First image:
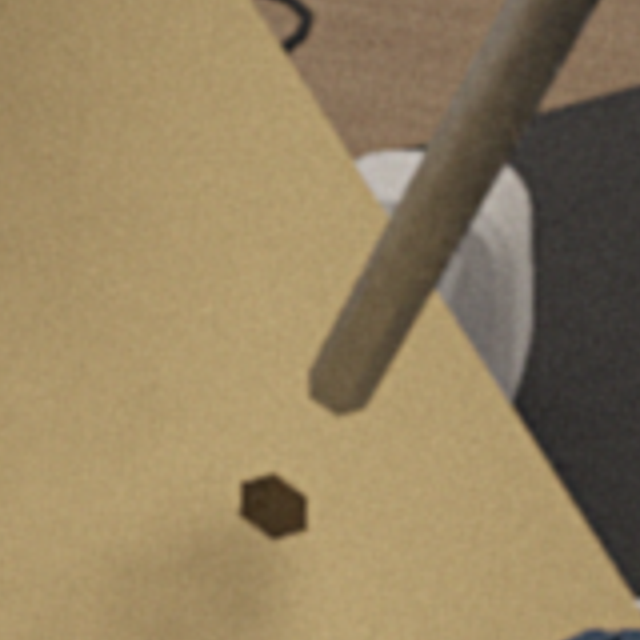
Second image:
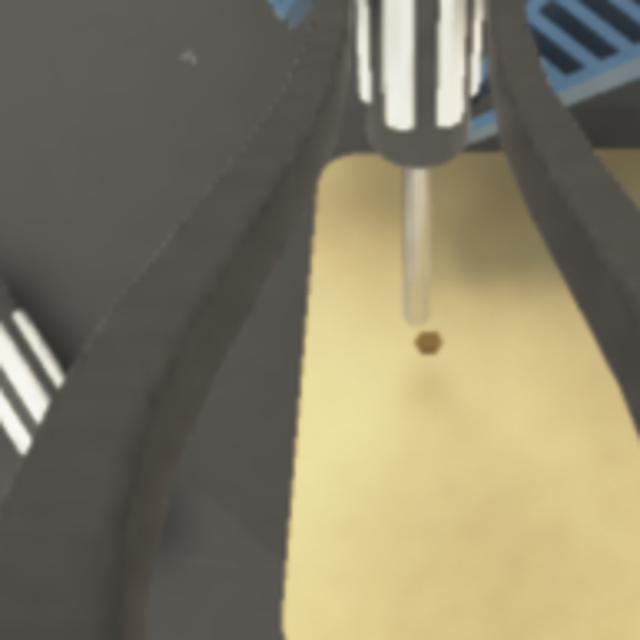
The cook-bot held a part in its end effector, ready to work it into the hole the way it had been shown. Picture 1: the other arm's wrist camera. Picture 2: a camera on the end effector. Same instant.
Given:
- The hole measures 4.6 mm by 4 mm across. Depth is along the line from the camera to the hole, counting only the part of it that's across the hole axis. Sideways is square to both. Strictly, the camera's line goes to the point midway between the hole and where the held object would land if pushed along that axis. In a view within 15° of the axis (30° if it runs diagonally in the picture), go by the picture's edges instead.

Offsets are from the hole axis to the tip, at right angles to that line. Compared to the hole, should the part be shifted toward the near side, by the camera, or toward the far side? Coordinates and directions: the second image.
Toward the far side, 1.4 mm.
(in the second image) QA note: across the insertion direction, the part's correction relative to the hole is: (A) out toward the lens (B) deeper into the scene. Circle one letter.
B
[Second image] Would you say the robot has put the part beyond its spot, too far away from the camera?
No
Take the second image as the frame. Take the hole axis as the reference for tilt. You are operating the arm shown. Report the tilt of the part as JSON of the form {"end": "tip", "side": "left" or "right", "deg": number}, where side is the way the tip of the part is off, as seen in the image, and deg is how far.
{"end": "tip", "side": "left", "deg": 2.7}
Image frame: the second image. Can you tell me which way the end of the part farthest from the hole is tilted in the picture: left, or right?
Right
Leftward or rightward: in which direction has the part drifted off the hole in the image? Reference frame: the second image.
Leftward
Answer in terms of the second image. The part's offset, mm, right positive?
-1.5 mm
